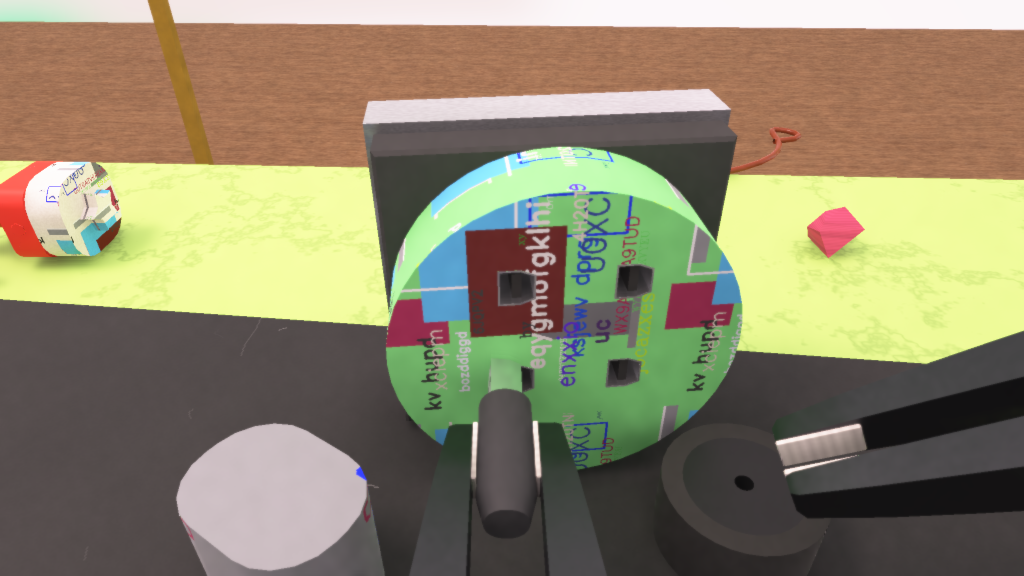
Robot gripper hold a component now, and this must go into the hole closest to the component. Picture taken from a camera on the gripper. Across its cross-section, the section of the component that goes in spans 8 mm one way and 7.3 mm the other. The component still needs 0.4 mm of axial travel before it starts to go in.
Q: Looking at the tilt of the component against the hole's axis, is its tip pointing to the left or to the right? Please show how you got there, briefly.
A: Tip at (504, 371)
30 mm back along its center line: (506, 468)
If it were straight, that would be at (517, 468)
The difference has a component of 11.1 px to the left
At about 4.88 px/mm, that's 11.1 / 4.88 = 2.3 mm
Its back end leans asin(2.3 / 30) = 4° that way, so its tip points to the right
Answer: Right
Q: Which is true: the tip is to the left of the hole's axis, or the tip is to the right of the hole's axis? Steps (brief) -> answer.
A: Tip at (504, 371), hole at (517, 379)
Gap along the axis ≈ 0.4 mm
Pushed straight in, it lands at (504, 370)
Its miss has a component of 11.2 px to the left
Scale that way ≈ 4.08 px/mm
Offset = 11.2 / 4.08 = 2.7 mm
Answer: Left
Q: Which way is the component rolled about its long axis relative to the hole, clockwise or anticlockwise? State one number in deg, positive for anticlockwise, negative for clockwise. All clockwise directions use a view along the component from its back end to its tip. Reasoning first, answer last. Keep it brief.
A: Across its tip, its midline runs from (489, 370) to (519, 372)
Matched to the hole, that would run from (489, 371) to (519, 370)
So it's rolled about 7° clockwise
Answer: -7
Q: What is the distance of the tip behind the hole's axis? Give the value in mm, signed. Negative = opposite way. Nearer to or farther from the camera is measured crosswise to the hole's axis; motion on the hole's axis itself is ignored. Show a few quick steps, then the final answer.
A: Tip at (504, 371), hole at (517, 379)
Gap along the axis ≈ 0.4 mm
Pushed straight in, it lands at (504, 370)
Its miss has a component of 11.6 px toward the viewer
Scale that way ≈ 3.05 px/mm
Offset = 11.6 / 3.05 = 3.8 mm
Answer: -3.8
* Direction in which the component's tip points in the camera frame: [-0.02, -0.56, 0.83]
